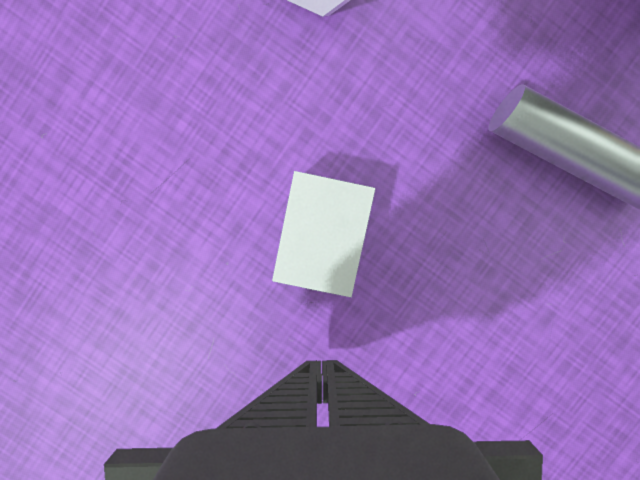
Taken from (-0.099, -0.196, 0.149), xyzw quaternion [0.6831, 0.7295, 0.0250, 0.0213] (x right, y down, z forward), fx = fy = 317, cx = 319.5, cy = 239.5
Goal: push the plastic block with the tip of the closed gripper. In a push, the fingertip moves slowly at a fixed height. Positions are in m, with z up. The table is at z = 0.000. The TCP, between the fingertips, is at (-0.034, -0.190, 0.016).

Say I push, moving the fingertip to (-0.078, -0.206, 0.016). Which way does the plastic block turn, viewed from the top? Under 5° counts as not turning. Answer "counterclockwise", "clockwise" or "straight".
clockwise

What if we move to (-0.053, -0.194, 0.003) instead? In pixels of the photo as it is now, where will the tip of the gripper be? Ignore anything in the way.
(316, 316)

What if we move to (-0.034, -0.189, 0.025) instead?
(325, 381)
